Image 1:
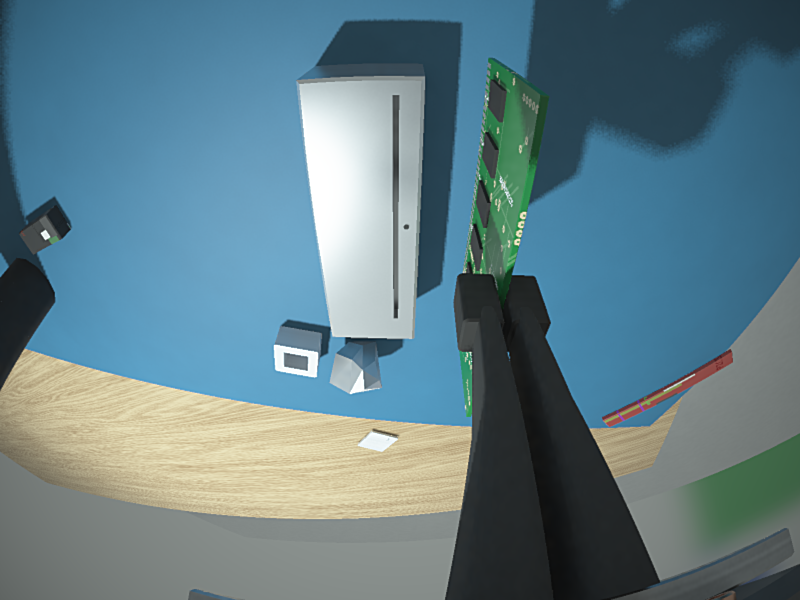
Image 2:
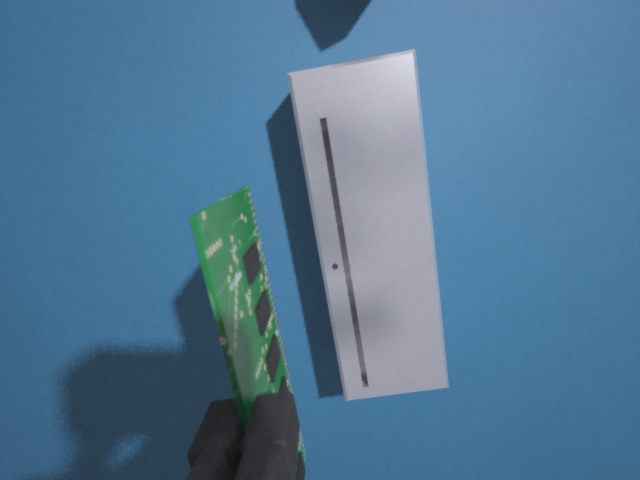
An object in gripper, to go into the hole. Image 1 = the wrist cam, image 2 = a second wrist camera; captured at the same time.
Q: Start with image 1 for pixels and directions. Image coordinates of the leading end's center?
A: (473, 211)
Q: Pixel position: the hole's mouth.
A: (395, 226)
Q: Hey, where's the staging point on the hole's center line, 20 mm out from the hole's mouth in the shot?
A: (393, 260)
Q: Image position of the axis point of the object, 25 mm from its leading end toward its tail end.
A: (486, 259)
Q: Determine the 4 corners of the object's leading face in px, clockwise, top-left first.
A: (487, 65), (493, 66), (460, 313), (456, 313)
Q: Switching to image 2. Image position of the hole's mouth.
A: (346, 264)
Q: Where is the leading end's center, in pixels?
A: (278, 334)
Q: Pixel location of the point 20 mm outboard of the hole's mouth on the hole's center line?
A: (349, 286)
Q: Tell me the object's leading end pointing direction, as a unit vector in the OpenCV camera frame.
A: [0.03, -0.26, 0.97]
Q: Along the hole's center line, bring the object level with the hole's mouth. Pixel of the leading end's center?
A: (283, 316)
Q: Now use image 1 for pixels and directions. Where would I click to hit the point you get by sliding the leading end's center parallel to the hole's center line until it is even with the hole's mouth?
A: (468, 191)
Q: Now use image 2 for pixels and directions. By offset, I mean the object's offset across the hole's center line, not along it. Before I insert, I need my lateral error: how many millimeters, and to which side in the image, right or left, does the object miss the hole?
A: 19.9 mm, left
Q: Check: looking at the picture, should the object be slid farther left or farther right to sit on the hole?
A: Farther right
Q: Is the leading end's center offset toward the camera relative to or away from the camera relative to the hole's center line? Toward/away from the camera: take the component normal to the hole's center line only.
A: Away
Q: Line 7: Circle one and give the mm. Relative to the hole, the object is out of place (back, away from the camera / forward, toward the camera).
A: Back, away from the camera, 21.4 mm
